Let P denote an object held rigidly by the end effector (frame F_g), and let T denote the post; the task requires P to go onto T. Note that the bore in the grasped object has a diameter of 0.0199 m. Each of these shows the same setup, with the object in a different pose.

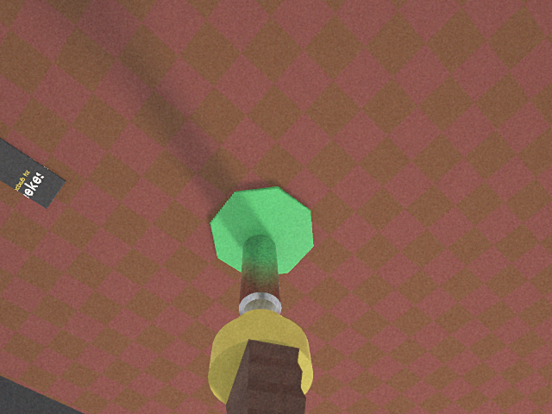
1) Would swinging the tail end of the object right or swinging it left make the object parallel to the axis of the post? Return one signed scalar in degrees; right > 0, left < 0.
0

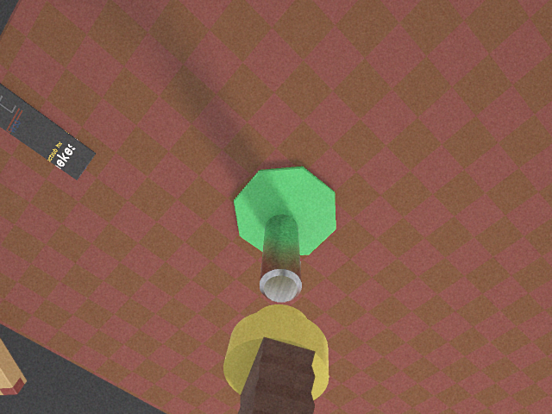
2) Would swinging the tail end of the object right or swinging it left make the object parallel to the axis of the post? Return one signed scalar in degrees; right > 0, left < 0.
4

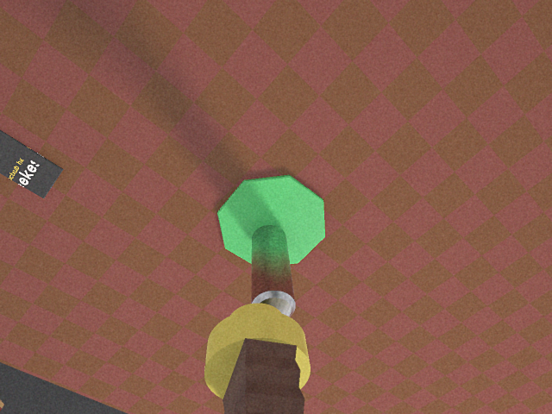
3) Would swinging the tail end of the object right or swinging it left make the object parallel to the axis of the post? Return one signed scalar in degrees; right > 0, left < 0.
-1

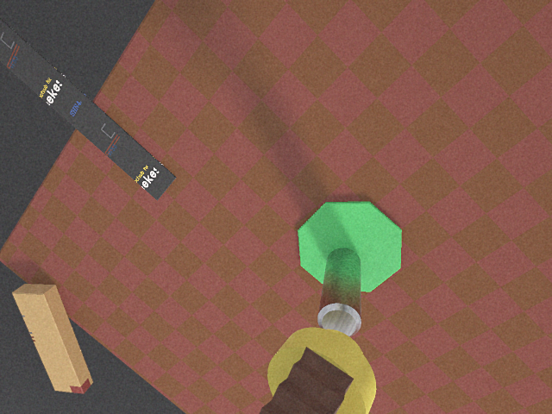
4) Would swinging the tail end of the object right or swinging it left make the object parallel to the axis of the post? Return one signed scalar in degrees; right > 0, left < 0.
18

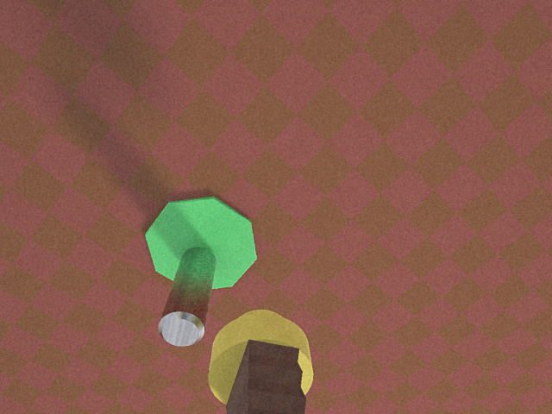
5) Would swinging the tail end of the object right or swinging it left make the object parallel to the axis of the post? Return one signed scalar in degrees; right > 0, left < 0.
0

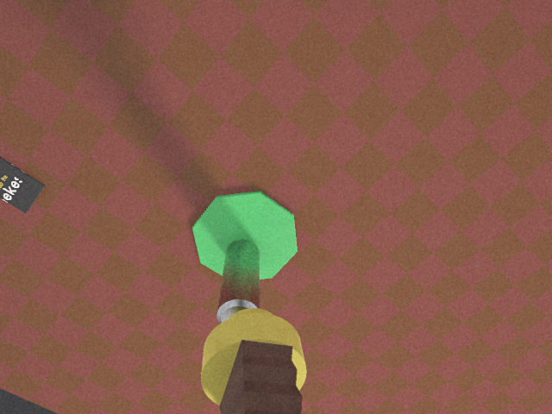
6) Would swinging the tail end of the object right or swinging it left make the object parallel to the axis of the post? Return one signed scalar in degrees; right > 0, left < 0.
-4
